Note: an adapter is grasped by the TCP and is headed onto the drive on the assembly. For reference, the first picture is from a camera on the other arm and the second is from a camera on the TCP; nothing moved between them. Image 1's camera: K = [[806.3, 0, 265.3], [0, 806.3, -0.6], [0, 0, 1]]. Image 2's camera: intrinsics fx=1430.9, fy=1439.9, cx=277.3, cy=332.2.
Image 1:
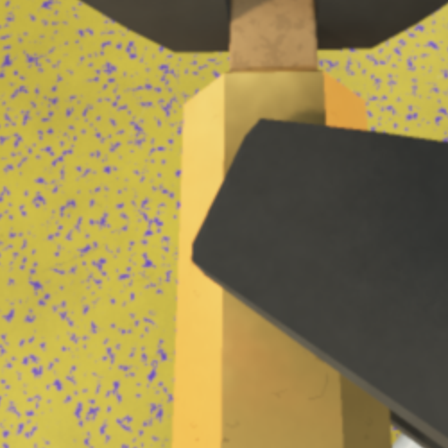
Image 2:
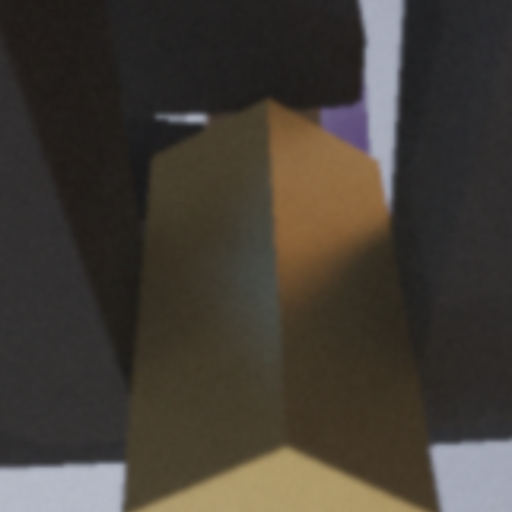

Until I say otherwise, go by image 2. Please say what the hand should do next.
It's lined up and straight, so guide it straight on.
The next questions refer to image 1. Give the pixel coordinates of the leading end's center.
[274, 100]
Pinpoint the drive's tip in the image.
[274, 82]
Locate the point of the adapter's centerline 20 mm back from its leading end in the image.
[278, 290]
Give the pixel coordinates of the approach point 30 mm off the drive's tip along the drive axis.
[280, 379]
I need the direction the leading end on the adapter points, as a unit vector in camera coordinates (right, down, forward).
[-0.02, -0.88, 0.47]
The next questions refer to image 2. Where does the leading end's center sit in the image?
[264, 213]
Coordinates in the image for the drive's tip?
[263, 200]
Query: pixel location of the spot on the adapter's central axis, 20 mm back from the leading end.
[270, 367]
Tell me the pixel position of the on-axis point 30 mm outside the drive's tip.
[273, 444]
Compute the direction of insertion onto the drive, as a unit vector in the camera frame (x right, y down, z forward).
[-0.03, -0.58, 0.81]
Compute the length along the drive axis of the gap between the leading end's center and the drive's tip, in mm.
2.0
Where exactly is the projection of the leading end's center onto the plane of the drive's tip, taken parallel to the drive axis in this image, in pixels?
[263, 200]
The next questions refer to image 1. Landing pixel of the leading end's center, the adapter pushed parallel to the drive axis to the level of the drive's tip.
[274, 82]
